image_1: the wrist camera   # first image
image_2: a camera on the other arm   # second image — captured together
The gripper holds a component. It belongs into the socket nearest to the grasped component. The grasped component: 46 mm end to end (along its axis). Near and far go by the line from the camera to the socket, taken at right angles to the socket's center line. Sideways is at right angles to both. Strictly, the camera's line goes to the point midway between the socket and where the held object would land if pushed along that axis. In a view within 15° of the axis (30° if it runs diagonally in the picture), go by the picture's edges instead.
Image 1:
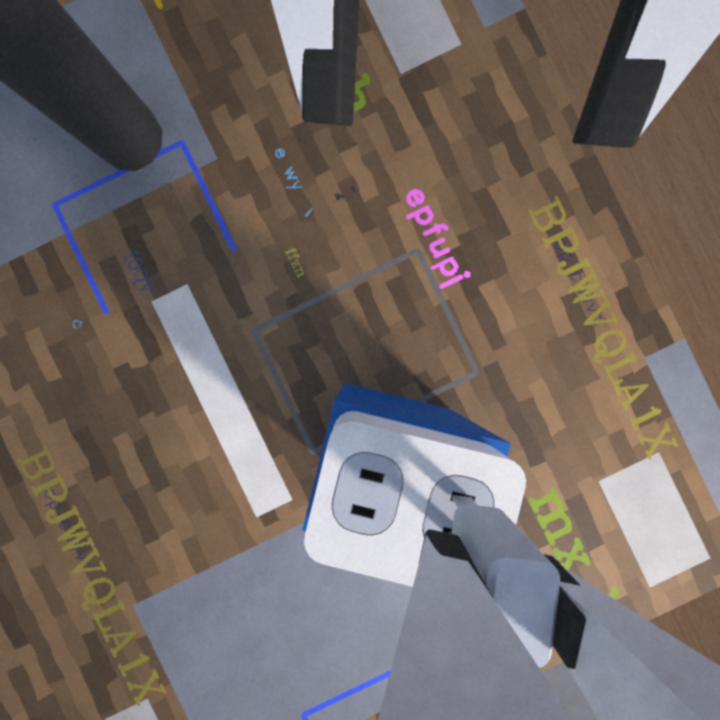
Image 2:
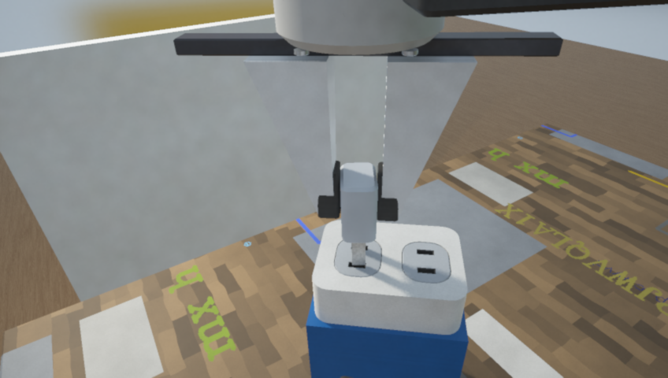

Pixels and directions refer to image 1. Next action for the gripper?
Turn the component 8° clockwise, as seen from its tail end. Then guide it straight in.
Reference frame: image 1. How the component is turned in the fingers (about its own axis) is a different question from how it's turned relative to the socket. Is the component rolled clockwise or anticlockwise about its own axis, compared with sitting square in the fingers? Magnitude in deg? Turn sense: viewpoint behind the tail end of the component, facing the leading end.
6° anticlockwise
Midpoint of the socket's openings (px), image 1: (458, 516)
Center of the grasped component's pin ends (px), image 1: (459, 516)
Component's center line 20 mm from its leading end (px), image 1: (479, 548)
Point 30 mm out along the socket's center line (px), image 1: (491, 569)
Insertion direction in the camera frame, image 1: [0.00, 0.00, 1.00]
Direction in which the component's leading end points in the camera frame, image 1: [0.00, 0.00, 1.00]
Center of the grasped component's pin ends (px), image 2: (358, 255)
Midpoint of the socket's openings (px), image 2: (358, 256)
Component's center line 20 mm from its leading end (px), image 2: (358, 222)
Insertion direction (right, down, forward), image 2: [0.03, 0.83, 0.55]
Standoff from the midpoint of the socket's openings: 0.8 mm
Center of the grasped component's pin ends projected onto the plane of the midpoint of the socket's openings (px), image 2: (358, 256)
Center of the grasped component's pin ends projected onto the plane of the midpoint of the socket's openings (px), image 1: (458, 515)
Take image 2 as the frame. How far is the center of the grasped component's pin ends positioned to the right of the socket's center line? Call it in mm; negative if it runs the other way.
-0.1
